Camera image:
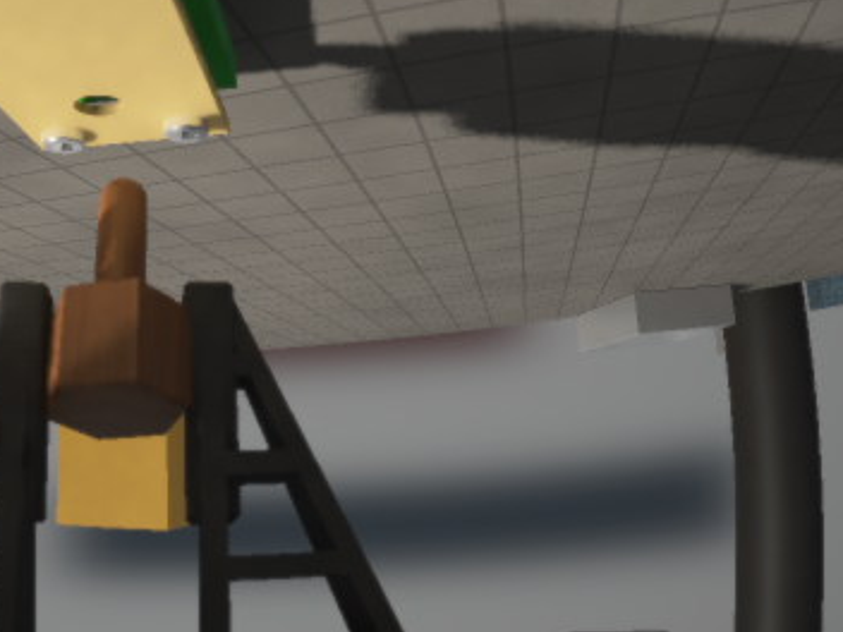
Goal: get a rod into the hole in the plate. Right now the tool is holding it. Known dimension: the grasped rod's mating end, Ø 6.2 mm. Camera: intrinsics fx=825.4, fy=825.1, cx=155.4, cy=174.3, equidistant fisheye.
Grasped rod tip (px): [124, 183]
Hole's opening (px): [98, 105]
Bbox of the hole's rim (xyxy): [73, 95, 124, 115]
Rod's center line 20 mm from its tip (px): [118, 315]
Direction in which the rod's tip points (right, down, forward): [0.01, -0.76, 0.65]
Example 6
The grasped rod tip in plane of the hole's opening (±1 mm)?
No
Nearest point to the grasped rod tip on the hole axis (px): [97, 176]
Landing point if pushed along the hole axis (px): [124, 113]
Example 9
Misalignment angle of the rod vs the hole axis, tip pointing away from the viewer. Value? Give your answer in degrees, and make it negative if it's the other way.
+21
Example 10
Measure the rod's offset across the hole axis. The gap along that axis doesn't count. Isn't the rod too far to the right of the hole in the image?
Yes
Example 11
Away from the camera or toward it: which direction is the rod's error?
Away from the camera.
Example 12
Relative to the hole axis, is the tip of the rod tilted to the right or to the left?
Right
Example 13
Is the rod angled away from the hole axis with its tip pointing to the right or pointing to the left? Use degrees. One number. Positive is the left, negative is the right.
-2
